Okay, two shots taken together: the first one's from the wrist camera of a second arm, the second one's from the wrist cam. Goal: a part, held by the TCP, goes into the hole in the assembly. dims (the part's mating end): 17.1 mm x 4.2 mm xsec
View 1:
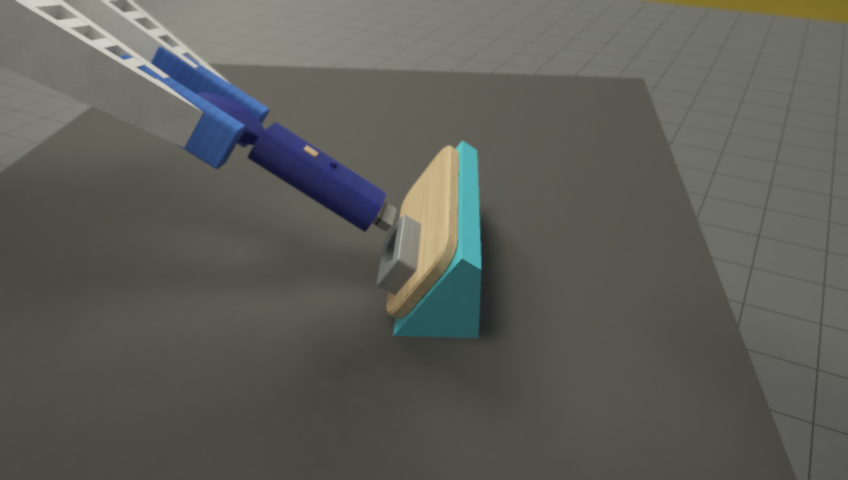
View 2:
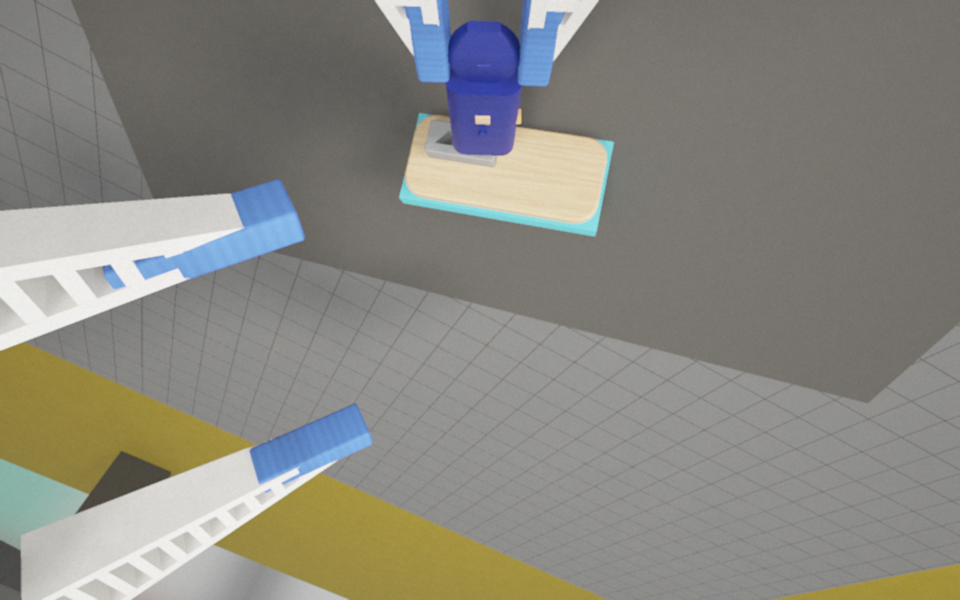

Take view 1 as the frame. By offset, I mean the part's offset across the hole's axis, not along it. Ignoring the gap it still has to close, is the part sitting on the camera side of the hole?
No
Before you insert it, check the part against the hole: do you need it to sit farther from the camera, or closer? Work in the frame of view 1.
Closer
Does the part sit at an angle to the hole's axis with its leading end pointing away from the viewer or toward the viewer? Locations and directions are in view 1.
toward
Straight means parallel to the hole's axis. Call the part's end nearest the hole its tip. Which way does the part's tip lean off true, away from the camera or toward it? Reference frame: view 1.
Toward
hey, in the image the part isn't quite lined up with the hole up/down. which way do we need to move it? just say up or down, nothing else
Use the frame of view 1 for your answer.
down
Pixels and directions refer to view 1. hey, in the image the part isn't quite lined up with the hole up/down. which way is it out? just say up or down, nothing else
up
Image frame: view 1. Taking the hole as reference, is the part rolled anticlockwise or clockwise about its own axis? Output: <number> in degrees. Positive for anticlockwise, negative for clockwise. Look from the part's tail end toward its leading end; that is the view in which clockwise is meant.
9.8
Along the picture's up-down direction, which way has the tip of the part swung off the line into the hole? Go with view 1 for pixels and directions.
Downward
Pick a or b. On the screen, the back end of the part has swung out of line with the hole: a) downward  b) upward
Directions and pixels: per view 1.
b
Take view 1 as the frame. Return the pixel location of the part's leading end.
(391,222)
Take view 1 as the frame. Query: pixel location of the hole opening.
(390,247)
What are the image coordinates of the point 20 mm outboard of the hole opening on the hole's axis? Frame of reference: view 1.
(337,216)
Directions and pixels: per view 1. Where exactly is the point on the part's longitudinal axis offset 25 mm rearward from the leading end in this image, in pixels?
(326,180)
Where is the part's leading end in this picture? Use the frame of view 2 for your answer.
(483,148)
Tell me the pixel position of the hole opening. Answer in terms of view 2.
(461,139)
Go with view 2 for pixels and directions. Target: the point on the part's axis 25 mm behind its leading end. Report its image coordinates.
(483,117)
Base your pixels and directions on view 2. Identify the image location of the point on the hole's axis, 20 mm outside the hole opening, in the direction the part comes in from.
(452,115)
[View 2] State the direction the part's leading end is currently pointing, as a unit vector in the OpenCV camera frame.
[0.00, 0.15, 0.99]
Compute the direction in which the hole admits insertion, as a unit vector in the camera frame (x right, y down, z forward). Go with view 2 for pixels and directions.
[0.13, 0.14, 0.98]
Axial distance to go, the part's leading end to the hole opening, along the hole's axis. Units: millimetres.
2.7 mm
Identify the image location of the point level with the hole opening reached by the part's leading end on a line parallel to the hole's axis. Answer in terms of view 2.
(484,151)
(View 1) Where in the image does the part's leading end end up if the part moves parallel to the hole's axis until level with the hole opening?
(398,226)
